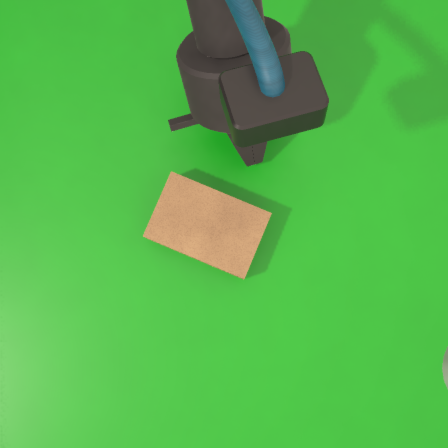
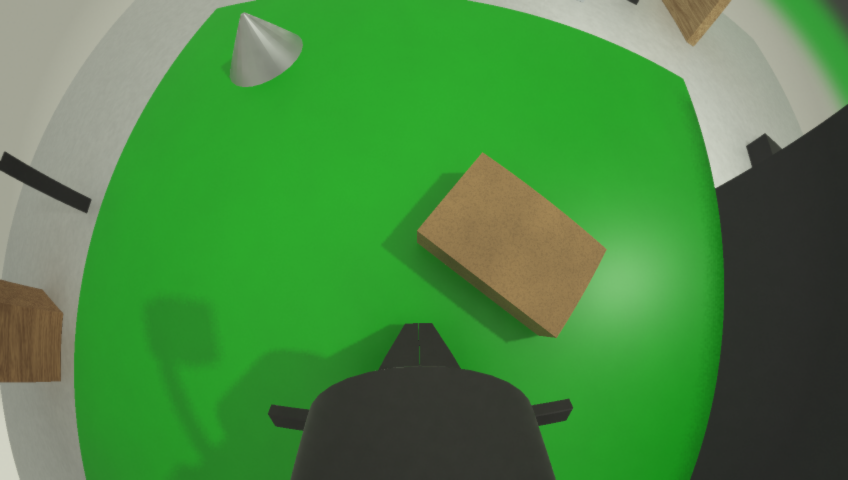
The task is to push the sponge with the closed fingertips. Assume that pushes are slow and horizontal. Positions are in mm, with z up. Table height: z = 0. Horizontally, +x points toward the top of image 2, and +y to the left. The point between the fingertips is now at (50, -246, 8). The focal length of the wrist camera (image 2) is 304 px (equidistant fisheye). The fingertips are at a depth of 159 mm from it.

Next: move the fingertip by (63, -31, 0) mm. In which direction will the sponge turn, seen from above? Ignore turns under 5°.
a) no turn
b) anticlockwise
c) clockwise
c

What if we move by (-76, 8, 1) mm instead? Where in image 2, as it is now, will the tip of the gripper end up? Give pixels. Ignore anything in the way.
(404, 455)

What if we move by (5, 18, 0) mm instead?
(386, 316)

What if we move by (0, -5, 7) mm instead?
(427, 327)

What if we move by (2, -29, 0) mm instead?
(471, 322)
